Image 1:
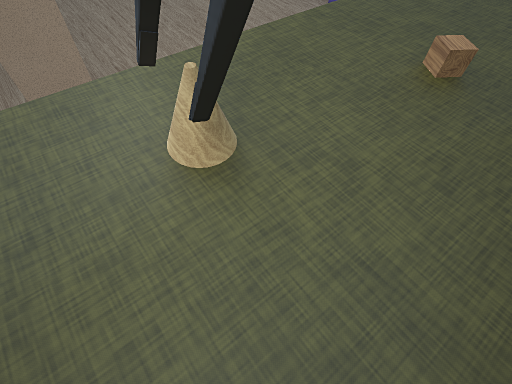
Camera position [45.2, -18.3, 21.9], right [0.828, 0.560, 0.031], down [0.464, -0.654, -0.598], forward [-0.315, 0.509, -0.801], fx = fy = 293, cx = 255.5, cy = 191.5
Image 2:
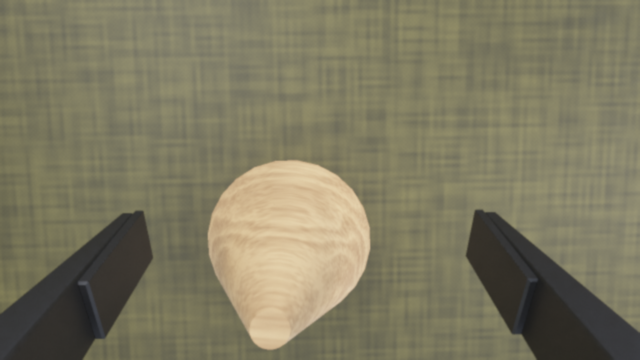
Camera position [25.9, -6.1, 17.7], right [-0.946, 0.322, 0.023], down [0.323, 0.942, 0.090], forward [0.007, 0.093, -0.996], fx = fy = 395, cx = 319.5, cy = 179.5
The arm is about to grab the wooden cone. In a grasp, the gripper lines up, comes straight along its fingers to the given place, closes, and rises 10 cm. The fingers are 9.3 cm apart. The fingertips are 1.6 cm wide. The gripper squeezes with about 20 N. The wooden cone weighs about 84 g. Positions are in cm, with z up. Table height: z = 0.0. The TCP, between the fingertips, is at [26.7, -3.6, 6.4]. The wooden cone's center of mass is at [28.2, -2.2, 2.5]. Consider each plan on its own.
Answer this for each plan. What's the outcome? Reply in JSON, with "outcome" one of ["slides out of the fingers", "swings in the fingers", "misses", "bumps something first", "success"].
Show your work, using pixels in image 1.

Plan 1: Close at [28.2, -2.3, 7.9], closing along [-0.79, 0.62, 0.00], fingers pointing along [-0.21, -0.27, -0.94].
Open fingertips: [181, 45] and [201, 105]
Their height above the table: 7.9 cm
Way in: clear.
The fingers overlap it by 0.8 cm from their tips.
Width at the pads: 1.4 cm
Once gripped, the pads press on it about 20° from head-on.
Weight: about 84 g
Center of mass: [199, 123]
The pads can hold that.
Answer: {"outcome": "success"}

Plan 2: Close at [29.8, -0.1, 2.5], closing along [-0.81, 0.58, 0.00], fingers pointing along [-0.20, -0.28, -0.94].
Open fingertips: [212, 92] and [239, 149]
Their height above the table: 2.5 cm
Way in: clear.
The fingers overlap it by 1.1 cm from their tips.
They meet a corner or a slope.
That's too steep for friction to hold.
Answer: {"outcome": "slides out of the fingers"}

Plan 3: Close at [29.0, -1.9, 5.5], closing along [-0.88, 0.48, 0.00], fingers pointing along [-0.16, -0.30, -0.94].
Open fingertips: [187, 73] and [225, 130]
Their height above the table: 5.5 cm
Way in: clear.
The fingers overlap it by 2.4 cm from their tips.
Width at the pads: 3.0 cm
Once gripped, the pads press on it about 20° from head-on.
Weight: about 84 g
Center of mass: [199, 123]
The pads can hold that.
Answer: {"outcome": "success"}

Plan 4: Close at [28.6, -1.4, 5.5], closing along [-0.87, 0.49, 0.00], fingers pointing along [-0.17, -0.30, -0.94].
Open fingertips: [187, 69] and [223, 125]
Their height above the table: 5.5 cm
Way in: clear.
The fingers overlap it by 2.0 cm from their tips.
Width at the pads: 2.9 cm
Once gripped, the pads press on it about 25° from head-on.
Weight: about 84 g
Center of mass: [199, 123]
The pads can hold that.
Answer: {"outcome": "success"}

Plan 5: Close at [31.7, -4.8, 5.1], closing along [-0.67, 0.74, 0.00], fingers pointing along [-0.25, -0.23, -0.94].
Open fingertips: [204, 97] and [209, 173]
Their height above the table: 5.1 cm
Way in: a finger hits the wooden cone at [201, 74].
Answer: {"outcome": "bumps something first"}

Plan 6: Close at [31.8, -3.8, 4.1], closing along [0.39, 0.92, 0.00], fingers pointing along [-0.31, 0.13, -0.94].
Open fingertips: [166, 153] and [260, 116]
Their height above the table: 4.1 cm
Way in: clear.
Between the pads: nothing. They close 1.3 cm to the side of it.
Answer: {"outcome": "misses"}

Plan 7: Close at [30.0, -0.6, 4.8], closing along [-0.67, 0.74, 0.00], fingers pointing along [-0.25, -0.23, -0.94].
Open fingertips: [219, 74] and [226, 135]
Their height above the table: 4.8 cm
Way in: clear.
The fingers overlap it by 0.1 cm from their tips.
They meet a corner or a slope.
That's too steep for friction to hold.
Answer: {"outcome": "slides out of the fingers"}

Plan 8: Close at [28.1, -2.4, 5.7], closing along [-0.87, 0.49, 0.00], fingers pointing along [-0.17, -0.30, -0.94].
Open fingertips: [176, 70] and [211, 127]
Their height above the table: 5.7 cm
Way in: clear.
The fingers overlap it by 3.0 cm from their tips.
Width at the pads: 3.1 cm
Once gripped, the pads press on it about 20° from head-on.
Weight: about 84 g
Center of mass: [199, 123]
The pads can hold that.
Answer: {"outcome": "success"}
